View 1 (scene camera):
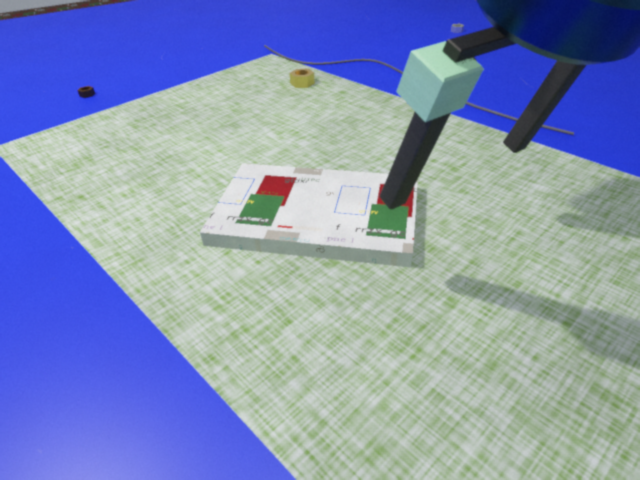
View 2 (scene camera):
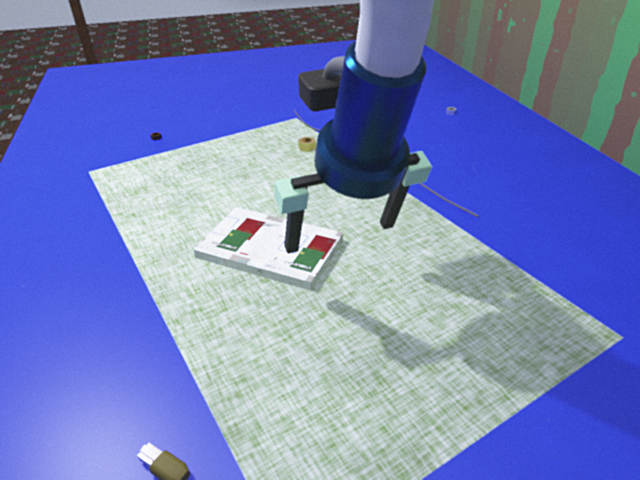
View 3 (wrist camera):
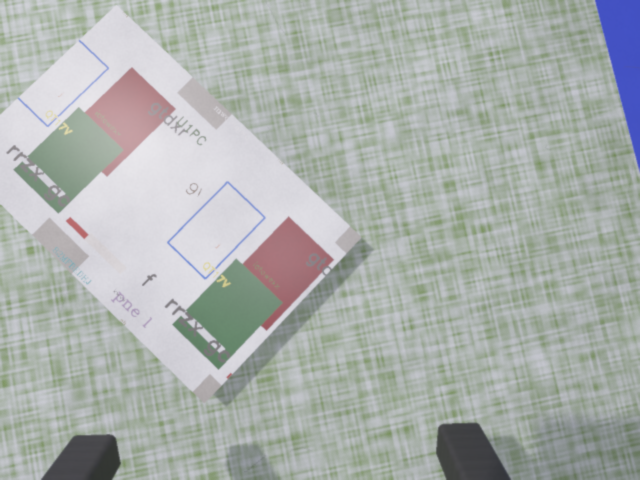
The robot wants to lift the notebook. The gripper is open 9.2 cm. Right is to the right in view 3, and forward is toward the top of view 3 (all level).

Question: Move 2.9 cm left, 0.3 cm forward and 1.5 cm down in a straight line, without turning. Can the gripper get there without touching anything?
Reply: Yes
